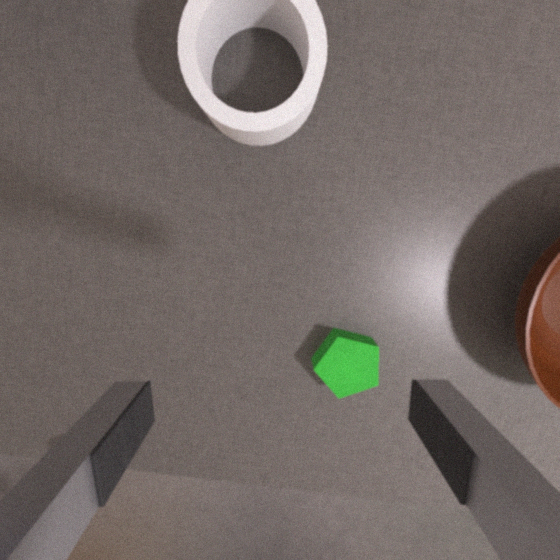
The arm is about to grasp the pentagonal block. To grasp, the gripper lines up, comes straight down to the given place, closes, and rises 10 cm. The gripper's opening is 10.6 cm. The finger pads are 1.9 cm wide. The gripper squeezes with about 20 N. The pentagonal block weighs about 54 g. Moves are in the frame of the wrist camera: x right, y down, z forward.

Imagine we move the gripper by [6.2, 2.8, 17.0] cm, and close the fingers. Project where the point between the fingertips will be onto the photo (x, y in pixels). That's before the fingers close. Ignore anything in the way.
[344, 359]

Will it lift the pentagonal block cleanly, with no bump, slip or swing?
Yes

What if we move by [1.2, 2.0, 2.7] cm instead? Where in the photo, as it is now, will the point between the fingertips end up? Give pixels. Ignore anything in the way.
[304, 418]

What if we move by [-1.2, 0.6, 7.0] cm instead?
[261, 366]
